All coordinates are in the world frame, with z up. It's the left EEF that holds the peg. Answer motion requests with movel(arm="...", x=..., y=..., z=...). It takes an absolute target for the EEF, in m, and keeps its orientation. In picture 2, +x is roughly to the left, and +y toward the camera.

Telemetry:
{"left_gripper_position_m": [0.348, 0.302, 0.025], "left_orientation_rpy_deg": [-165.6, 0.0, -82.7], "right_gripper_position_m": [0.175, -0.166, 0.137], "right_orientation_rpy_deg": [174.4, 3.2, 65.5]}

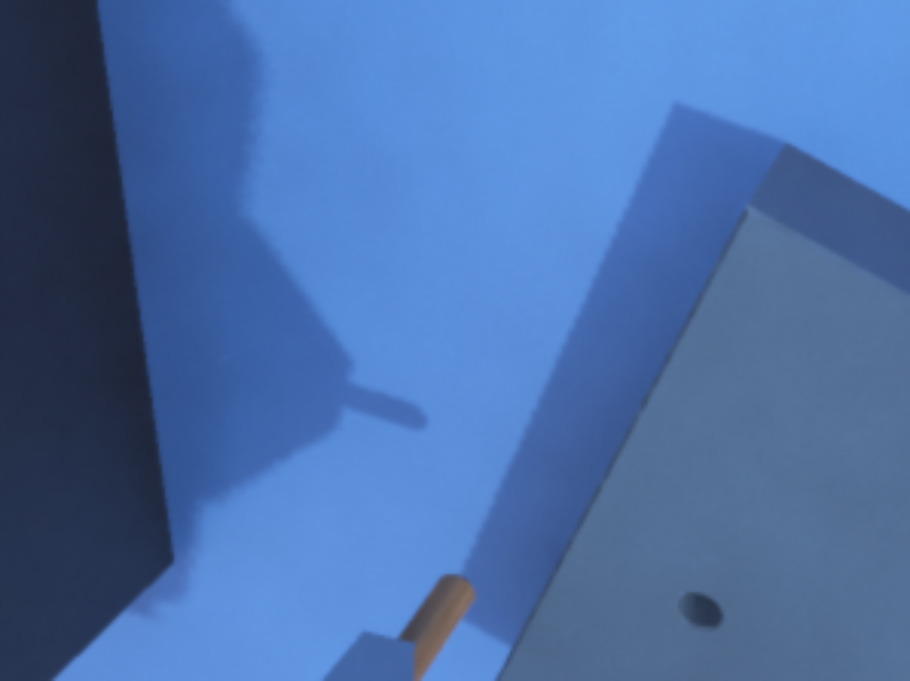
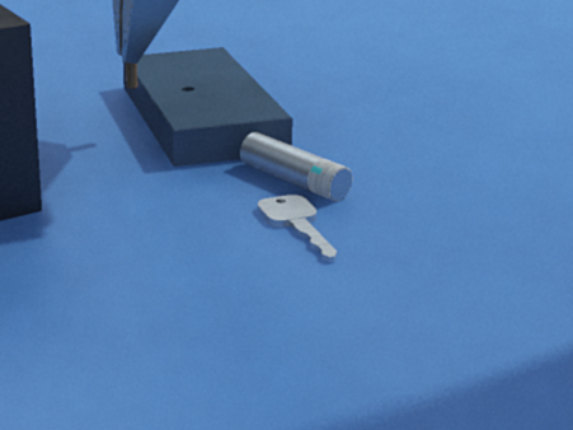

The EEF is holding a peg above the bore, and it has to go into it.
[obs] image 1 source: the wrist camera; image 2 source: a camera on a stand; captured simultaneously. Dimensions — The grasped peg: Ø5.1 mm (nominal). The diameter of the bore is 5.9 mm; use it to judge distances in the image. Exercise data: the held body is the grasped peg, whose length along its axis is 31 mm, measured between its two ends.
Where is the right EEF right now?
[0.175, -0.166, 0.137]

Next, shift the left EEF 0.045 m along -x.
movel(arm="left", x=0.303, y=0.302, z=0.025)

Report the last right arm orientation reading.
[174.4, 3.2, 65.5]
